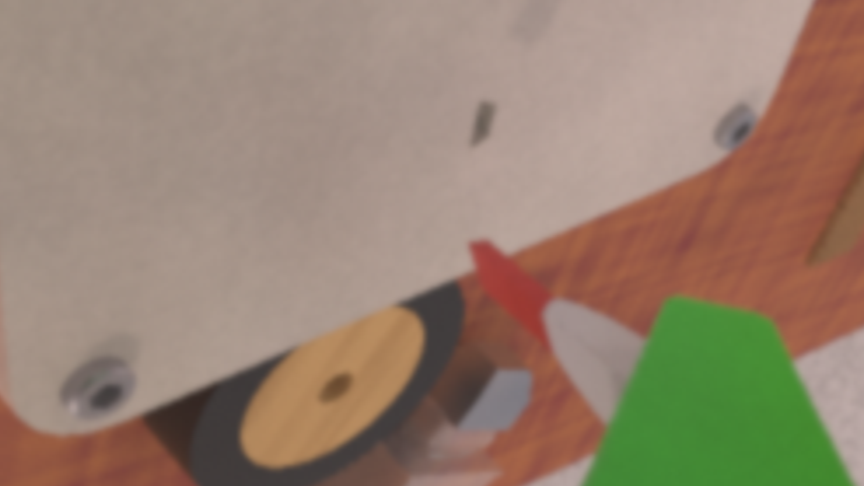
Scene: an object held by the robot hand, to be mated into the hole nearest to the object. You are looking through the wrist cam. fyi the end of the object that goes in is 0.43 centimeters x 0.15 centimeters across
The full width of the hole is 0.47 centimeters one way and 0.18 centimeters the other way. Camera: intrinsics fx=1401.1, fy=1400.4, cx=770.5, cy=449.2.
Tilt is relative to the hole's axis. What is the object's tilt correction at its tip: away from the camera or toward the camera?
The tip needs 21° toward the camera.
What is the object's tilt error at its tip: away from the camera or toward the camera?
The tip is off by 21° away from the camera.
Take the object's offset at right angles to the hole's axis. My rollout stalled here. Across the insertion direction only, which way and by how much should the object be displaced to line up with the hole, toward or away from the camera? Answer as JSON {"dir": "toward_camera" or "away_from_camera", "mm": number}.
{"dir": "away_from_camera", "mm": 1}
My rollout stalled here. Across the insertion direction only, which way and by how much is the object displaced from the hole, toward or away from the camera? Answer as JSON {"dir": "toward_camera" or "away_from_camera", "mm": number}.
{"dir": "toward_camera", "mm": 1}
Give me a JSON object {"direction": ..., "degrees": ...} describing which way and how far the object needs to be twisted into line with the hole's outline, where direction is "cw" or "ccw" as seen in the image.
{"direction": "cw", "degrees": 16}
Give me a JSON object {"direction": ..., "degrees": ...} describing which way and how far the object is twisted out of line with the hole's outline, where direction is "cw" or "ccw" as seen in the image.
{"direction": "ccw", "degrees": 16}
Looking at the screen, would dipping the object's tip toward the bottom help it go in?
No
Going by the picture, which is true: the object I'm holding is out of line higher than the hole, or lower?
lower
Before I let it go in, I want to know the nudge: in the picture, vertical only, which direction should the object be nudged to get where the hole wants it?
Up
